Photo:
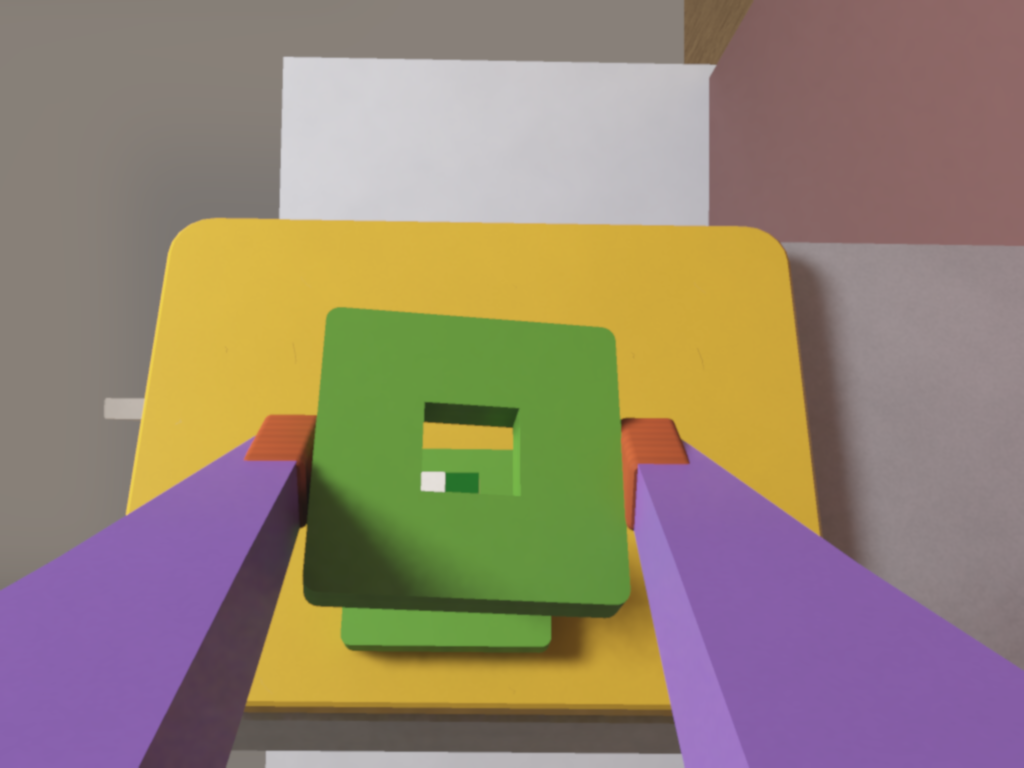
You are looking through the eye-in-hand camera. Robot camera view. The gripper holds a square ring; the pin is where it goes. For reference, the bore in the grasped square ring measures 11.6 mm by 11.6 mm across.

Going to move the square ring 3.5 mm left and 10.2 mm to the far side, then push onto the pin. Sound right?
No. Tilt the square ring's rear end 8 deg left and 3 deg to the near side, pivoting on its leading end. Then make that move, and slide it straight on.

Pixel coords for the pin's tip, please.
(444, 504)

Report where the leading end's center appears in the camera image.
(466, 467)

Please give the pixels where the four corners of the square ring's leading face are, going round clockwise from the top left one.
(326, 329), (605, 349), (619, 619), (301, 606)

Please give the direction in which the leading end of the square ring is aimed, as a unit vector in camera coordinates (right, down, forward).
[-0.15, 0.48, 0.87]

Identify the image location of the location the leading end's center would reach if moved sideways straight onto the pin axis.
(432, 394)

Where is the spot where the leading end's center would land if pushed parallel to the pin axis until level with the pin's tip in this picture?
(471, 563)
